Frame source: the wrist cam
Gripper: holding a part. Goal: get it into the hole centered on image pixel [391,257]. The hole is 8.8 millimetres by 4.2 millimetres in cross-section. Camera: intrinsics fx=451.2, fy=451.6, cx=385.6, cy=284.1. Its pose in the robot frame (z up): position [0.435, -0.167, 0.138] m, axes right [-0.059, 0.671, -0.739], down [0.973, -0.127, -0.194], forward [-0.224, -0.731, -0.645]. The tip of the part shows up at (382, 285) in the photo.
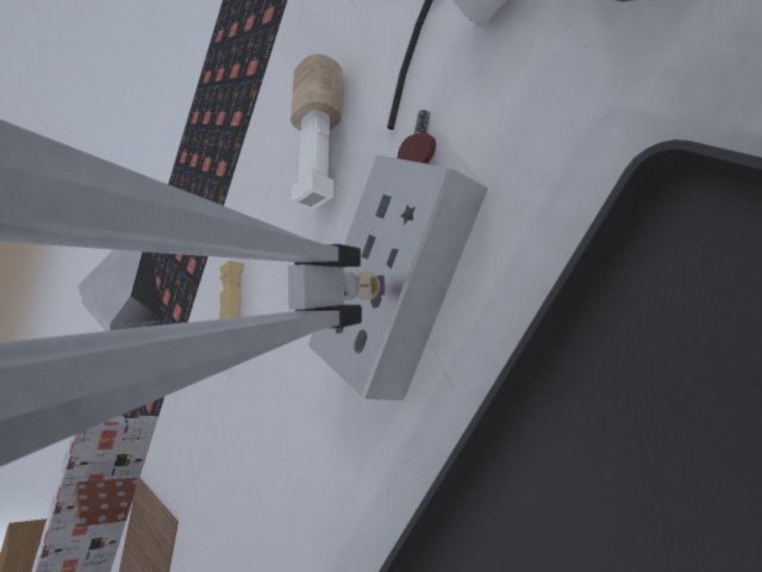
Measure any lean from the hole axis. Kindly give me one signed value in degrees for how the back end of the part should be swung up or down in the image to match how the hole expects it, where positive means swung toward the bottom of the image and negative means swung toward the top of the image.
-4°

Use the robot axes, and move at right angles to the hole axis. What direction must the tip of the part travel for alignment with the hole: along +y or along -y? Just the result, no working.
+y

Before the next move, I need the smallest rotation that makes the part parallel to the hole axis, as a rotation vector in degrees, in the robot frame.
[29, -14, 0]

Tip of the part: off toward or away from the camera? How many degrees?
Away, 32°

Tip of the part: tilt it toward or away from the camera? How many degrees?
Toward, 32°

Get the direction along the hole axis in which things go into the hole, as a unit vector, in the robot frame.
[0.00, 0.00, -1.00]

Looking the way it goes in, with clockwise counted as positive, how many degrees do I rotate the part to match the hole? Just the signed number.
+23

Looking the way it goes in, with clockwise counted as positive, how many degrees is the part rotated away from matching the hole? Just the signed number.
-23
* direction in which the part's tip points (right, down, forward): [0.32, 0.00, 0.95]
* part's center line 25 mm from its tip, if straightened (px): (330, 271)
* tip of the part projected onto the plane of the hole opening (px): (386, 286)
